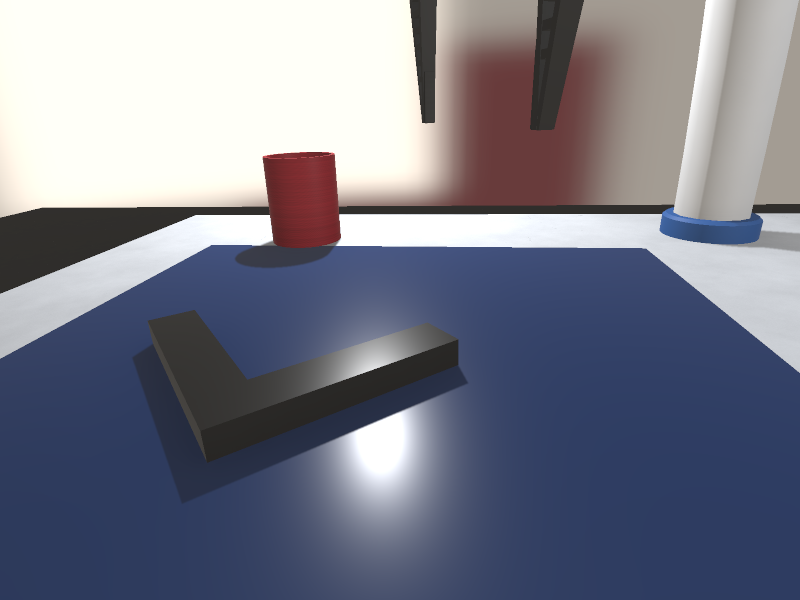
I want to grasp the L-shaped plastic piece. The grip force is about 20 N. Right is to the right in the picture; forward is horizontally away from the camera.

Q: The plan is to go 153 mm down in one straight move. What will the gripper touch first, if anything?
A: The table
